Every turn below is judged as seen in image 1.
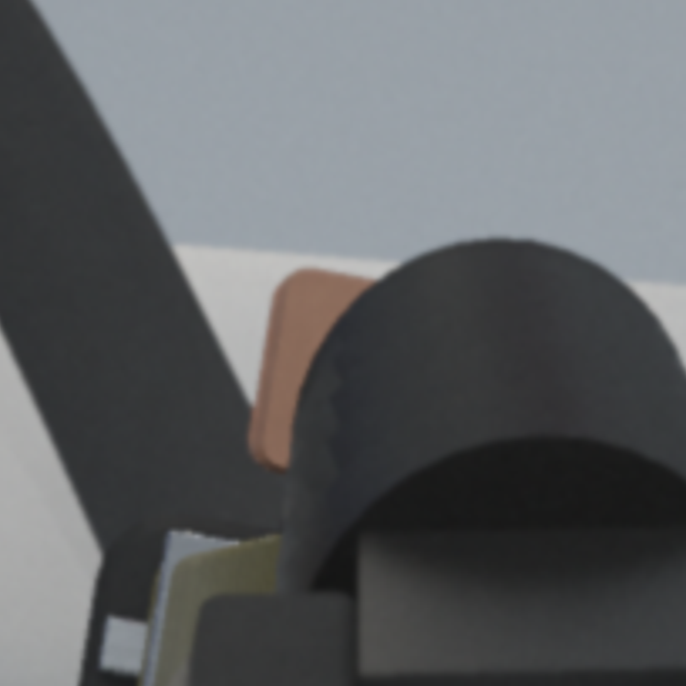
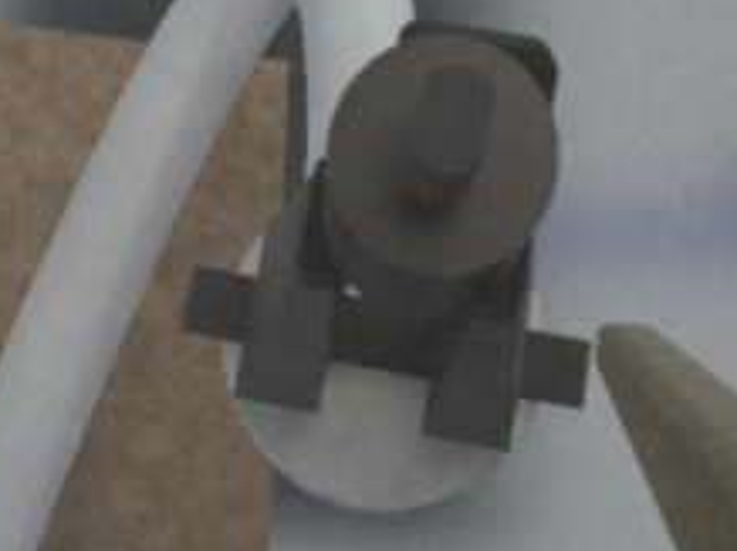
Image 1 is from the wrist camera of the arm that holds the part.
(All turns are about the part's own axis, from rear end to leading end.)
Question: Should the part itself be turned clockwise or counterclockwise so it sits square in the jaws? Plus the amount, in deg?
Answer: 1.3 degrees clockwise
